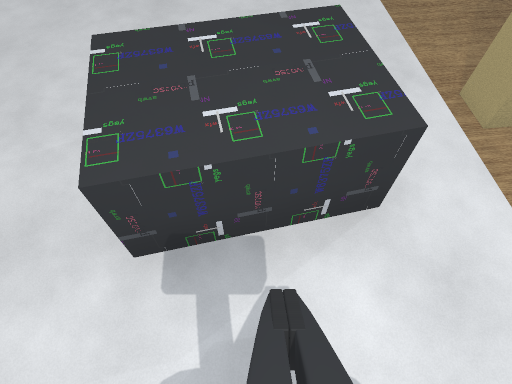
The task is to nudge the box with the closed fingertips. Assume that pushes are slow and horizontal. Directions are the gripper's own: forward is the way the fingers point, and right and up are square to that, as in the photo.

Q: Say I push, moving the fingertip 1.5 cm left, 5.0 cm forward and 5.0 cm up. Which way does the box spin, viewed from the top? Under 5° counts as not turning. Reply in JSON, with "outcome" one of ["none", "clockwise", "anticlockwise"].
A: {"outcome": "none"}

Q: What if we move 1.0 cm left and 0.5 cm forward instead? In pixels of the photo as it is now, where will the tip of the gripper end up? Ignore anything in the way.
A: (261, 301)

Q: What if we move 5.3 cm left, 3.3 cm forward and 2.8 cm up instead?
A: (182, 228)

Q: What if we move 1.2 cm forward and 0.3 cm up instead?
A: (280, 288)

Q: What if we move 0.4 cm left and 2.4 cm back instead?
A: (278, 338)
